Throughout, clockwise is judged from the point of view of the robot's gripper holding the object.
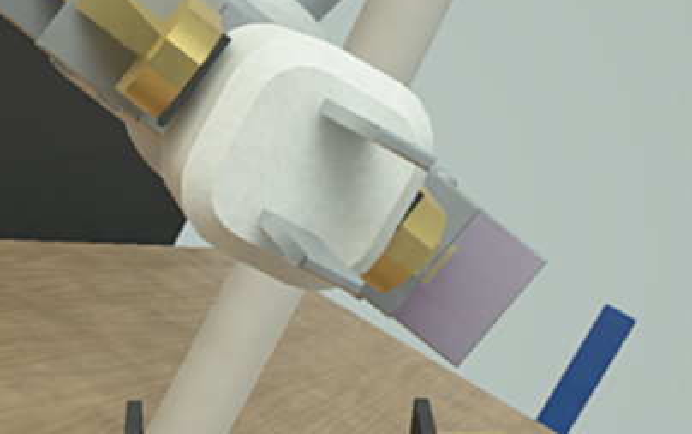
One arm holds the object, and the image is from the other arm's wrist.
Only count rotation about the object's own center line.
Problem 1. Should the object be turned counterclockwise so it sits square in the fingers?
Yes

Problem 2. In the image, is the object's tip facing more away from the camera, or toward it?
Toward
